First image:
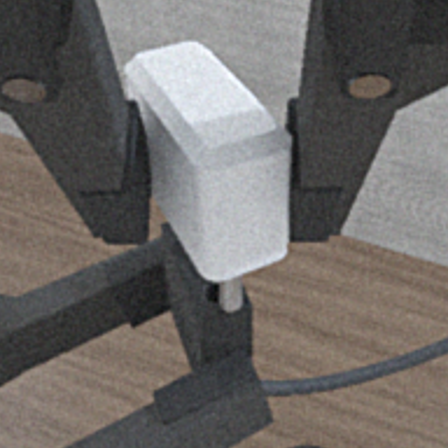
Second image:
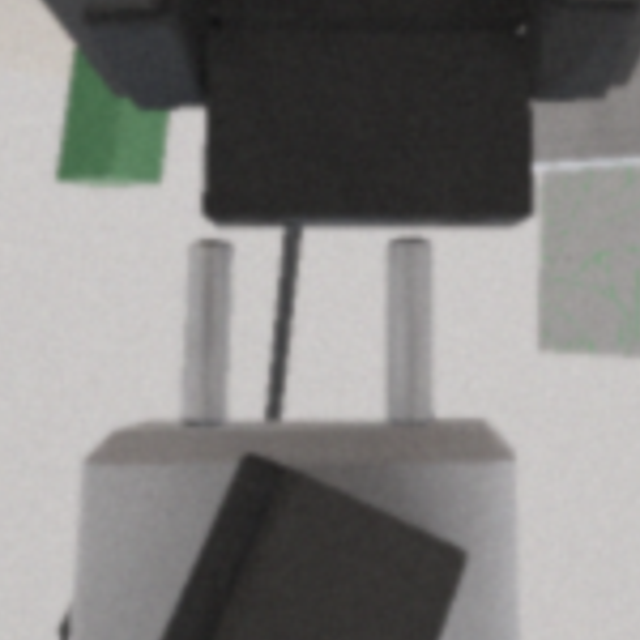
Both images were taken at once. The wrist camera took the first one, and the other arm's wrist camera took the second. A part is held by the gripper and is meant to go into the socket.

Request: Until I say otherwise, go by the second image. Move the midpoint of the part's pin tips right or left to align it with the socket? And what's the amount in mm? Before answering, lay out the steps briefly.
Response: Tip at [310, 239], socket at [368, 223]
Gap along the axis ≈ 1.5 mm
Pushed straight in, it lands at [310, 223]
Its miss has a component of 57.6 px left
Scale that way ≈ 10.44 px/mm
Offset = 57.6 / 10.44 = 5.5 mm
Answer: 5.5 mm right

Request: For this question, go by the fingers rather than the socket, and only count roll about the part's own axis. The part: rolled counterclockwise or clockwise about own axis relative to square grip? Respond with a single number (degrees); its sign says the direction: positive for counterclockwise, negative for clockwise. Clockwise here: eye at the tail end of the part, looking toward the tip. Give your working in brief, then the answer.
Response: Across its tip, its midline runs from [189, 241] to [431, 238]
Square in the fingers, that would run from [189, 237] to [421, 242]
So it's rolled about 26° counterclockwise
Answer: 26

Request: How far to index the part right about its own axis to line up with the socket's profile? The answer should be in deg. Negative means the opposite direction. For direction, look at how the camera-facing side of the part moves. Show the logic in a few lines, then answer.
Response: Across its tip, its midline runs from [189, 241] to [431, 238]
Matched to the socket, that would run from [187, 240] to [431, 239]
So it's rolled about 7° left
Answer: 7

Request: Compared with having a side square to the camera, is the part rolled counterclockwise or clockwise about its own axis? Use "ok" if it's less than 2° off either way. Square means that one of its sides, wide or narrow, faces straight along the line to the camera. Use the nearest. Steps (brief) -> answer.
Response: Across its tip, its midline runs from [189, 241] to [431, 238]
Square to the camera, that would run from [187, 240] to [430, 239]
So it's rolled about 8° counterclockwise
Answer: Counterclockwise
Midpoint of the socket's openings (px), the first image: [203, 260]
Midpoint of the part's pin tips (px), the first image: [211, 273]
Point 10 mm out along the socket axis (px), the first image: [201, 227]
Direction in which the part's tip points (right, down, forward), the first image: [0.00, 0.79, 0.61]
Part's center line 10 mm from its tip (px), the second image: [308, 349]
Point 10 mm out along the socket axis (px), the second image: [367, 332]
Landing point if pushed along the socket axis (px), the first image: [211, 278]

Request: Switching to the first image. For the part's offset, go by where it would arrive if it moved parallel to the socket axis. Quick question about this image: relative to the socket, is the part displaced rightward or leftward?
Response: It's displaced rightward.
